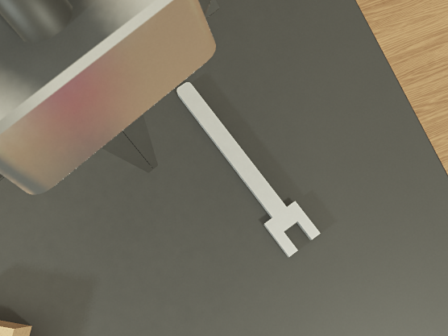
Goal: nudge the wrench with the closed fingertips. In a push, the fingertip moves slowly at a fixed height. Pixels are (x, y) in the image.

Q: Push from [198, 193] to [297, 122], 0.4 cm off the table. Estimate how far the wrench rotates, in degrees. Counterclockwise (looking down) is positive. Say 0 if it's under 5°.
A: -45
